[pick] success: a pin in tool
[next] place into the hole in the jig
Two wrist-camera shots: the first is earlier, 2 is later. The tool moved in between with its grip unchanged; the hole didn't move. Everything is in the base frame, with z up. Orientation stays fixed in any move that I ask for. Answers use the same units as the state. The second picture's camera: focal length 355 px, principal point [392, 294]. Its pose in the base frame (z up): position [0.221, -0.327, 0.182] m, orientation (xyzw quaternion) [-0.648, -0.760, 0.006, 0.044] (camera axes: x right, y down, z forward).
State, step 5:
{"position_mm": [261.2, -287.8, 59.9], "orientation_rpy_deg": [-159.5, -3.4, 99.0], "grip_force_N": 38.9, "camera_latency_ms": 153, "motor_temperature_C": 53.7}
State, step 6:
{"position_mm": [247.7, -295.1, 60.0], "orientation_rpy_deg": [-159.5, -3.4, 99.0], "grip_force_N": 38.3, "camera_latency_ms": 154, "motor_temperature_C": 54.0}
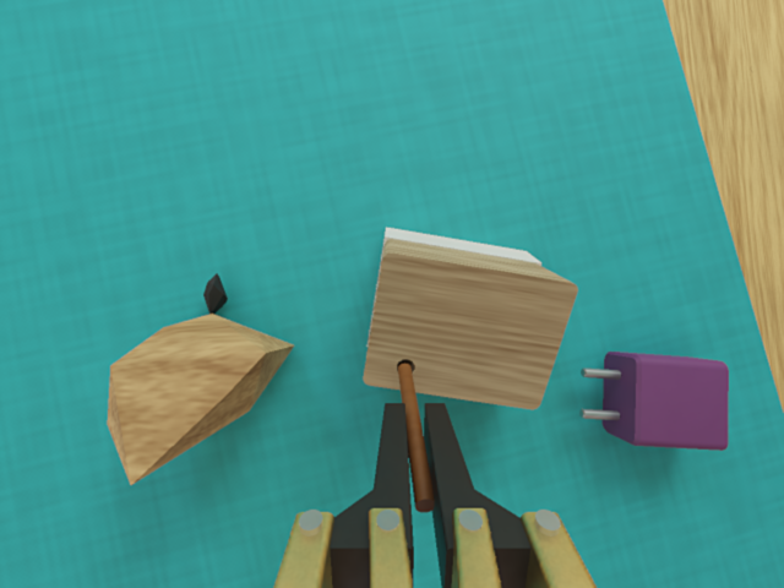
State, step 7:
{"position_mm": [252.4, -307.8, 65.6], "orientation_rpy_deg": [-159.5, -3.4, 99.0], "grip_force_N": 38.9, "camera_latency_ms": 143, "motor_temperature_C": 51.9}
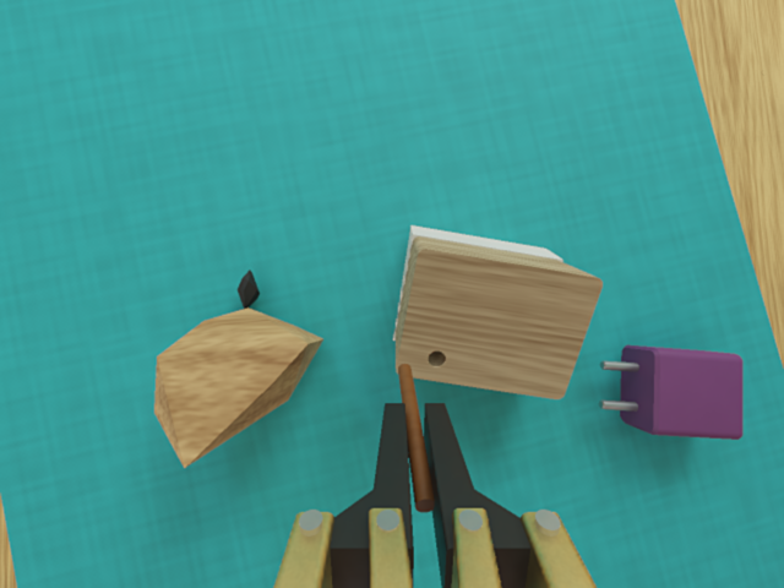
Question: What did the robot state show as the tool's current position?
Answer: [252.4, -307.8, 65.6]
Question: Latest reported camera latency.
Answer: 143 ms
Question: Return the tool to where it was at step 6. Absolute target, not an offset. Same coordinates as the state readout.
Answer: [247.7, -295.1, 60.0]
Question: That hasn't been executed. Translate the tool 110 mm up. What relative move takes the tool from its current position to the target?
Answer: [0.0, 0.0, 110.0]
